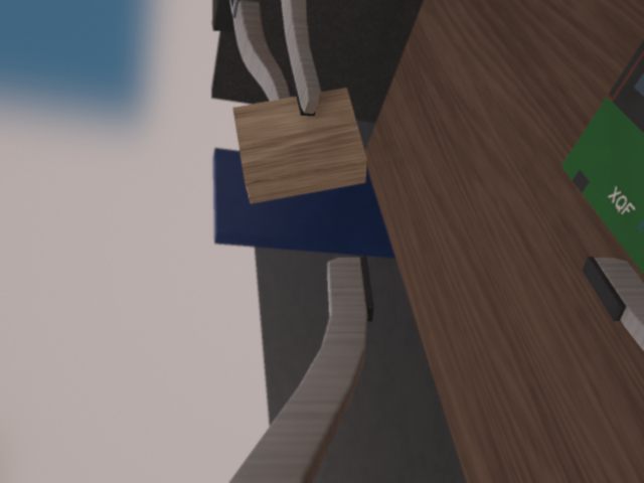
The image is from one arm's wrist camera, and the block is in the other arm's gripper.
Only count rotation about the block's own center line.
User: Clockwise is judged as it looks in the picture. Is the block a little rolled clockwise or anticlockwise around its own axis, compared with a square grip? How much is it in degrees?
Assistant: Anticlockwise, 18°

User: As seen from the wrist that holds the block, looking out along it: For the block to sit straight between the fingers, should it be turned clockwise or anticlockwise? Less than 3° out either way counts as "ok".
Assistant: Anticlockwise

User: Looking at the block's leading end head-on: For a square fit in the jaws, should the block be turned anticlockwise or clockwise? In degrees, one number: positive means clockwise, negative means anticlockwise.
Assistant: 18
